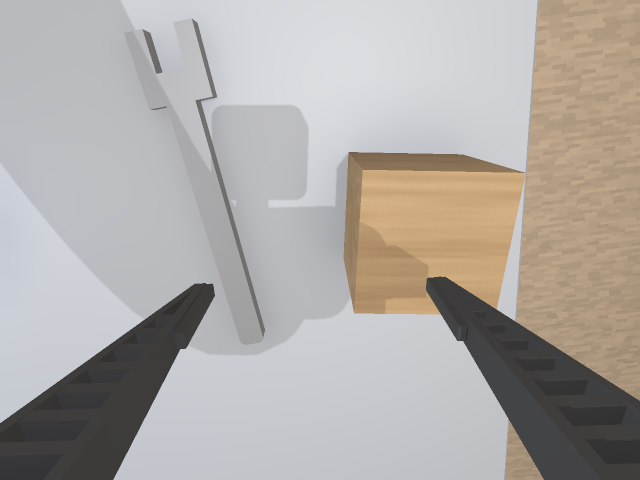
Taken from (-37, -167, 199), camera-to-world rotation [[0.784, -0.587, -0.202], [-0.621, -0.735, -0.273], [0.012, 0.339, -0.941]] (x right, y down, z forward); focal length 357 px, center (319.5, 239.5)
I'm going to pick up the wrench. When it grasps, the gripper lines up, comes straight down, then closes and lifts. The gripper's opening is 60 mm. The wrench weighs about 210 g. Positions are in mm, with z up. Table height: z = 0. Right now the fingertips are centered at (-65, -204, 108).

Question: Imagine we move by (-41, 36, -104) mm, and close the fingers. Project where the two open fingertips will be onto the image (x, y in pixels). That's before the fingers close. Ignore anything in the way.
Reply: (164, 196) and (273, 193)

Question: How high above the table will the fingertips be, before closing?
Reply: 4 mm

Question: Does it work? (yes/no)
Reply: yes

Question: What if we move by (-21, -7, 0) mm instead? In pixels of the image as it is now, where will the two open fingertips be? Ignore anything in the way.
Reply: (180, 346) and (379, 340)

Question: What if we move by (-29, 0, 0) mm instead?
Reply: (145, 342) and (345, 337)
